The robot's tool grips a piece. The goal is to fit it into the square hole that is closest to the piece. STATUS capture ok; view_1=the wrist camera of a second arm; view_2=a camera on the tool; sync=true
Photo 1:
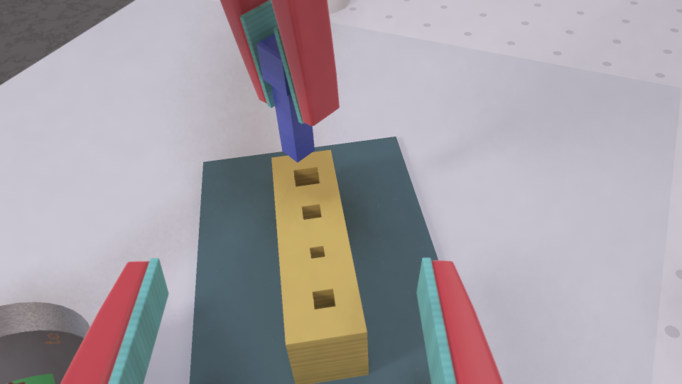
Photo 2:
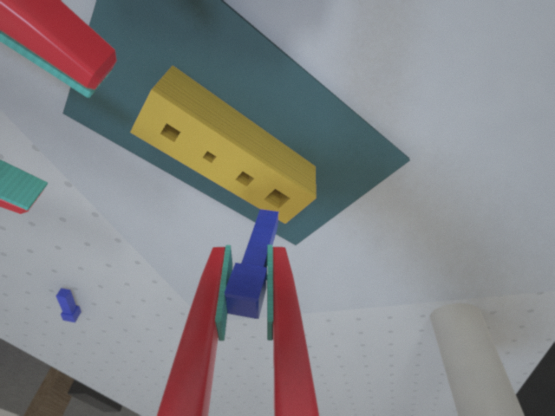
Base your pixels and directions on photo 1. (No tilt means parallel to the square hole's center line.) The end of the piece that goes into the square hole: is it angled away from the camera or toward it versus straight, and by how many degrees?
Away from the camera, 7°
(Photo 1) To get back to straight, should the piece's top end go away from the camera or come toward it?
Away
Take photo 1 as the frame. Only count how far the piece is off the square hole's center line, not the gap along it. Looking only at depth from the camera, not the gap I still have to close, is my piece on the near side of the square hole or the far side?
It's on the near side.
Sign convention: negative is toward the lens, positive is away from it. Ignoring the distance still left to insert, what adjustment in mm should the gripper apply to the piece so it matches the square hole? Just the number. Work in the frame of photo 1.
5
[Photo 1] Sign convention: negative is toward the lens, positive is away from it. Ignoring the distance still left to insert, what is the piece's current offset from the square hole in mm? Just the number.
-5
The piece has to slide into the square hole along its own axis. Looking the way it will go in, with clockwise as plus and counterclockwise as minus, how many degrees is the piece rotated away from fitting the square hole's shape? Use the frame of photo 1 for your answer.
-36°
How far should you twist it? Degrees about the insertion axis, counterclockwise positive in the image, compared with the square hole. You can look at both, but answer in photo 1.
-36
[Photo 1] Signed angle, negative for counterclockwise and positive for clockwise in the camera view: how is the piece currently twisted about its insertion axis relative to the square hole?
-36°
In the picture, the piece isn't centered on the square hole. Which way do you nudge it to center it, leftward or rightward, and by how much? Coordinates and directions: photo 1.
Rightward, 2 mm
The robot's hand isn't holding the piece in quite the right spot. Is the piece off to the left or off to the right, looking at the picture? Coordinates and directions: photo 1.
It's off to the left.
